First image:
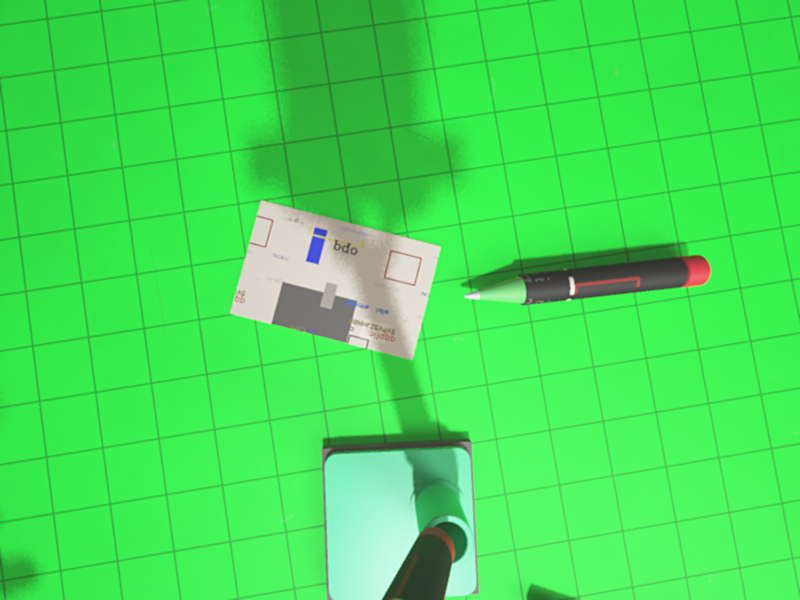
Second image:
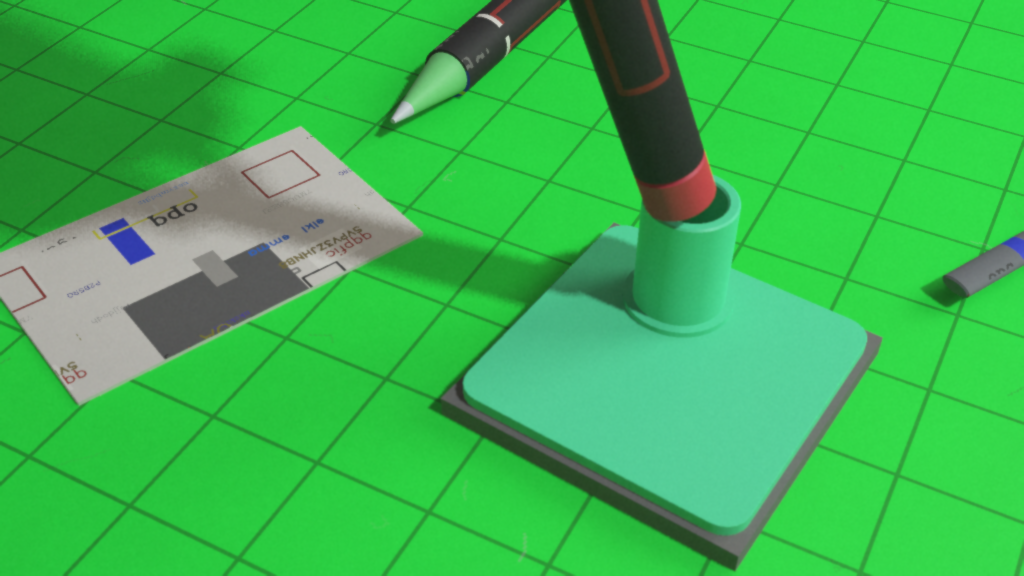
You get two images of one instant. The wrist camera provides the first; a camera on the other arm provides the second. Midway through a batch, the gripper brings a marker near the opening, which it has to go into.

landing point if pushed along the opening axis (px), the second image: [679, 212]
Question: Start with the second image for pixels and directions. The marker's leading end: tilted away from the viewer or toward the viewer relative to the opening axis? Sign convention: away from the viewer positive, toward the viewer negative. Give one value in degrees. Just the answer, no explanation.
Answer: 6
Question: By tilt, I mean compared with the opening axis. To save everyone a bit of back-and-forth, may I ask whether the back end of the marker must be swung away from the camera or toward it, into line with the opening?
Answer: Away
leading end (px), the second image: [681, 199]
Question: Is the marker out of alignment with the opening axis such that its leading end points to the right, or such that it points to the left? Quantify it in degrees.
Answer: 19 deg right
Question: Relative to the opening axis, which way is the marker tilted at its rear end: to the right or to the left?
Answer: left
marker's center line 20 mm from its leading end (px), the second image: [654, 121]
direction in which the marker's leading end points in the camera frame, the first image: [0.22, 0.29, 0.93]
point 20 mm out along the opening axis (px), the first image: [457, 579]
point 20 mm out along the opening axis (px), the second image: [702, 115]
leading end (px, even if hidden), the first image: [434, 548]
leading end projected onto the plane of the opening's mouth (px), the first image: [433, 543]
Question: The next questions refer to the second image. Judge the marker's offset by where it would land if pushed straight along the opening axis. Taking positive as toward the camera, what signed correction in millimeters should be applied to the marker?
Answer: -5 mm
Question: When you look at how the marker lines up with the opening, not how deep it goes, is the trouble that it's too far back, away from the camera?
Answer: No
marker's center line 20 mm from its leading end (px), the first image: [426, 568]
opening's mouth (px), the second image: [691, 198]
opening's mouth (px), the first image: [447, 542]
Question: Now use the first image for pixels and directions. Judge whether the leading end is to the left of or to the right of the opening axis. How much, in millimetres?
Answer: 5 mm left
